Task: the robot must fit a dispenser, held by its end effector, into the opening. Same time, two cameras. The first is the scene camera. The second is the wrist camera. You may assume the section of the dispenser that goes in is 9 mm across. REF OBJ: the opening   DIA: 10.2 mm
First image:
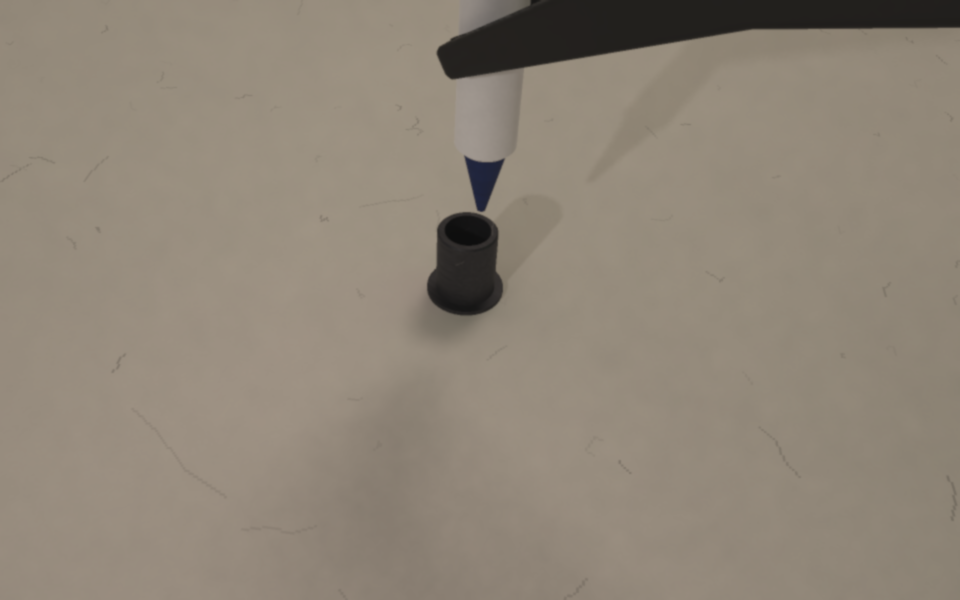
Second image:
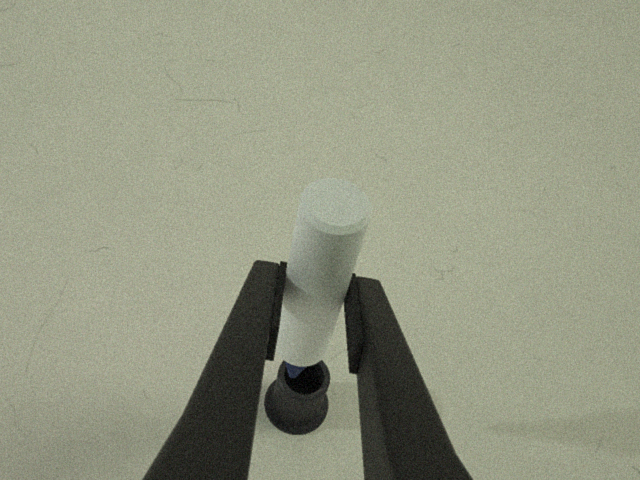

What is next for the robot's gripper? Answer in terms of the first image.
Move the dispenser 2.5 mm left and 6.3 mm away from the camera. Then push it straight in.
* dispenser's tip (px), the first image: [481, 209]
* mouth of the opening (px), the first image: [467, 230]
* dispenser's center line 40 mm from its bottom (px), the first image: [493, 28]
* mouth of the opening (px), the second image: [304, 375]
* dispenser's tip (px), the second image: [292, 374]
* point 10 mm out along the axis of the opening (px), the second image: [309, 357]
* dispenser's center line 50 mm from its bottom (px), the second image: [324, 250]
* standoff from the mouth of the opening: 11.1 mm
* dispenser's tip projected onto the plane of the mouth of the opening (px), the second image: [287, 394]
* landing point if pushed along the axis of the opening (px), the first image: [478, 250]
